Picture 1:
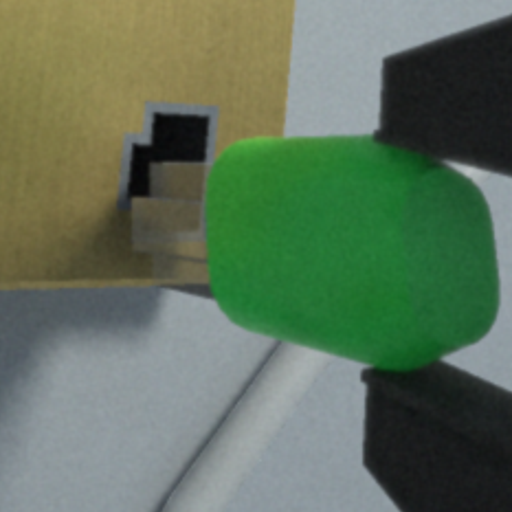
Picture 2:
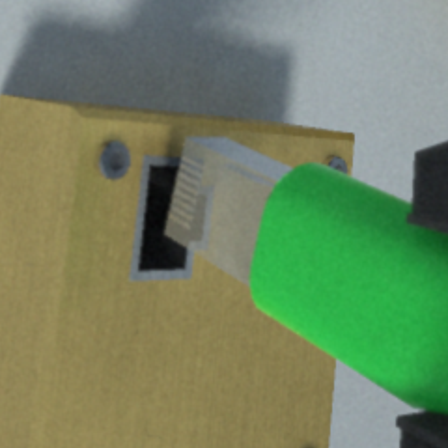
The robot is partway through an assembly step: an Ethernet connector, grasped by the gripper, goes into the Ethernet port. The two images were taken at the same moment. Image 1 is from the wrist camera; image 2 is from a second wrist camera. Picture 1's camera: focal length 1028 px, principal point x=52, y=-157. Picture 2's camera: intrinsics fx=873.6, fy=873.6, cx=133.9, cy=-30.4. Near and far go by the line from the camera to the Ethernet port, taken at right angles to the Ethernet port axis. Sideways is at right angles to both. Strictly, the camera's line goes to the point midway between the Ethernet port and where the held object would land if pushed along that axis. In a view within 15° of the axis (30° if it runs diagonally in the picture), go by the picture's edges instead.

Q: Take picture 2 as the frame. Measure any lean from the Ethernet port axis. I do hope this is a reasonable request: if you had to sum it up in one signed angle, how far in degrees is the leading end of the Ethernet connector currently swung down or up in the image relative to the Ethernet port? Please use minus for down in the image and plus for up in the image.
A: +10.1°
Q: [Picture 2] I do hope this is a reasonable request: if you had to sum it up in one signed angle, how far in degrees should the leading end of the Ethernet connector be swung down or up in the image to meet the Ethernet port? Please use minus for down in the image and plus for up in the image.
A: -10.1°
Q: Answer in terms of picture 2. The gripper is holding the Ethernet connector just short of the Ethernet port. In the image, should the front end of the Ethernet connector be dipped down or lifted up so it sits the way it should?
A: down
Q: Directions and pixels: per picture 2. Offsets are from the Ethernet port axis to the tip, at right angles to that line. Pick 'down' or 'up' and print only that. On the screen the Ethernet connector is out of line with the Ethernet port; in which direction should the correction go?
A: down
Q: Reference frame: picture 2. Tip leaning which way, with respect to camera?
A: Toward the camera.
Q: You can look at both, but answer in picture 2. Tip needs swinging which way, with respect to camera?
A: Away from the camera.
